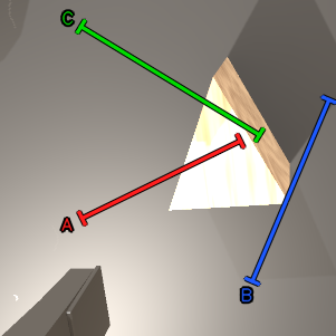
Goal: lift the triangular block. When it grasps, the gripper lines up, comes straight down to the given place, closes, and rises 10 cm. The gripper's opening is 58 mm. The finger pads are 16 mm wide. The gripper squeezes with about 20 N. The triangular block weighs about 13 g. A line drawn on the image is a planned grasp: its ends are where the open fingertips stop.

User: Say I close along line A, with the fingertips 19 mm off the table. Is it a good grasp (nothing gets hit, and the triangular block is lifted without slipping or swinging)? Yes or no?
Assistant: No
